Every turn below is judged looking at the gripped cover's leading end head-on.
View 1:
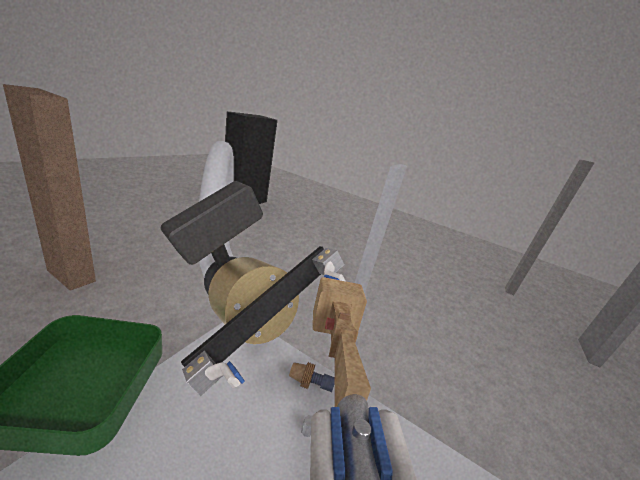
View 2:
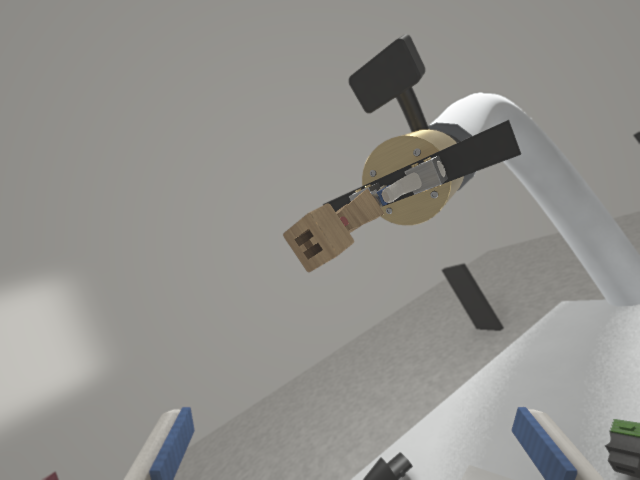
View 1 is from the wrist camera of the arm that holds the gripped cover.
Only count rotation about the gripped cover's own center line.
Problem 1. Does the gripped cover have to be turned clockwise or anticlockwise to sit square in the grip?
clockwise
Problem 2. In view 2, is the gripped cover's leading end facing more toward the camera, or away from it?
toward
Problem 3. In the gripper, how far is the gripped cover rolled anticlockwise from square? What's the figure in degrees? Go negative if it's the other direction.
12
